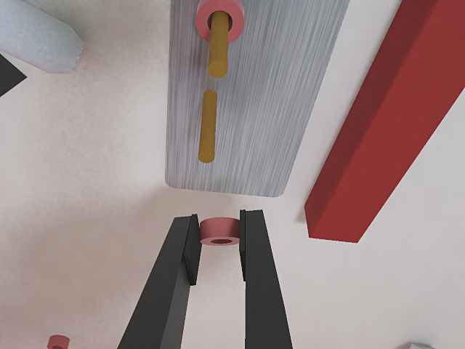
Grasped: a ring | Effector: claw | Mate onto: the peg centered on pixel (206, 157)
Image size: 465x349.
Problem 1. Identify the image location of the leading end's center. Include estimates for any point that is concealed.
(221, 222)
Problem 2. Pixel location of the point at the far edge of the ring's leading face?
(219, 227)
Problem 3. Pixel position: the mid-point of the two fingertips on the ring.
(220, 226)
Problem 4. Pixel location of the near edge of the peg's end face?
(206, 151)
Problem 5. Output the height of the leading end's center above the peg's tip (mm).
5.9 mm
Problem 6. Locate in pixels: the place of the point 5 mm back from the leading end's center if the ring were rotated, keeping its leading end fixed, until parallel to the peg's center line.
(220, 232)
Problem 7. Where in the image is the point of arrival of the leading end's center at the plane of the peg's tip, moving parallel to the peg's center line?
(221, 211)
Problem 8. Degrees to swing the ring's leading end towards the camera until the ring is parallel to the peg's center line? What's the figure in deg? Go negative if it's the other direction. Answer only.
-23
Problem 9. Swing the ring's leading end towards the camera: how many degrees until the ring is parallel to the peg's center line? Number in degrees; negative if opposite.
-23
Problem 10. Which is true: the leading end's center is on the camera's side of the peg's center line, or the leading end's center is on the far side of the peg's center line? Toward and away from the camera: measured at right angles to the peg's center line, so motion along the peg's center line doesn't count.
far side
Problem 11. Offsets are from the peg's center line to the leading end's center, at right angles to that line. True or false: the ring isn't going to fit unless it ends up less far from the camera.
True
